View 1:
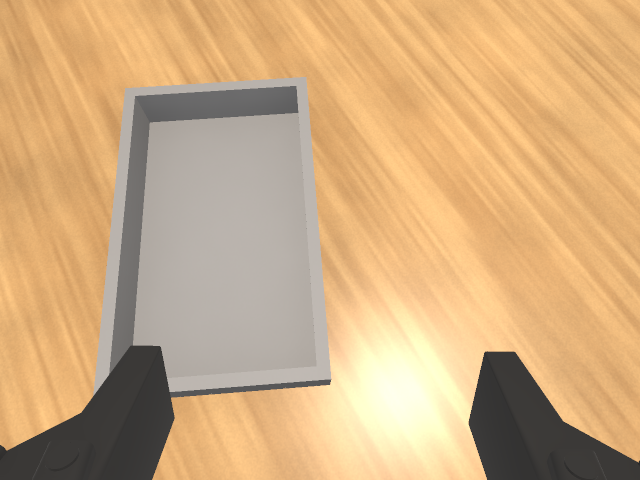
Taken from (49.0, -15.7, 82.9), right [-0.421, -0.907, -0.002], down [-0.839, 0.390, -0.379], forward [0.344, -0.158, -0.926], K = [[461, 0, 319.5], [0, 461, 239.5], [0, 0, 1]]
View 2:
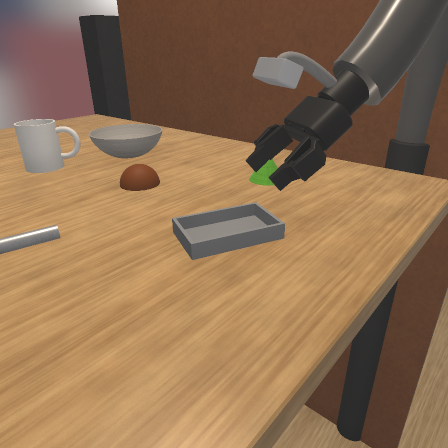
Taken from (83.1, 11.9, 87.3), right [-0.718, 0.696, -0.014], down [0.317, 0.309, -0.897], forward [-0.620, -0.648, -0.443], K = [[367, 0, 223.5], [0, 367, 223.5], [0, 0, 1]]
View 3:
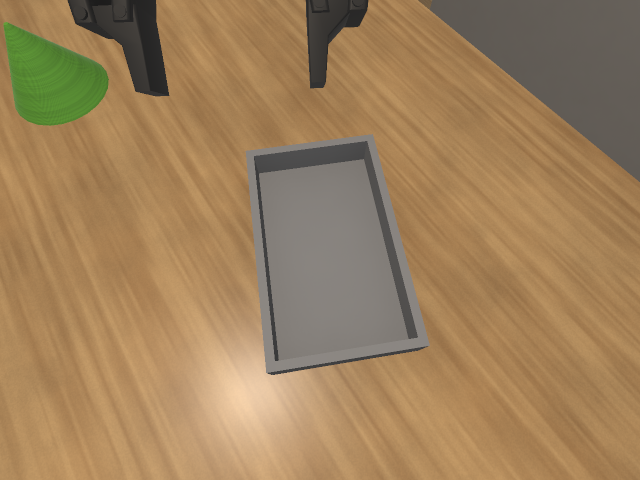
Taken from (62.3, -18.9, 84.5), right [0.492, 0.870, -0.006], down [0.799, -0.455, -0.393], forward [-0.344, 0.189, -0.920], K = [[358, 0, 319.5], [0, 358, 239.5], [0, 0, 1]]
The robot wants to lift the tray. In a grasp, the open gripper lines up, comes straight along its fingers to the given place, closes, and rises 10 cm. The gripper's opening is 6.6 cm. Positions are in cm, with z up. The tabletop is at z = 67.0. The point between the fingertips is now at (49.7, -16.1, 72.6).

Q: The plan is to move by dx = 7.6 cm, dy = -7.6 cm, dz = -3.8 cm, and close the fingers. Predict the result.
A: A finger hits the tray on the way in.
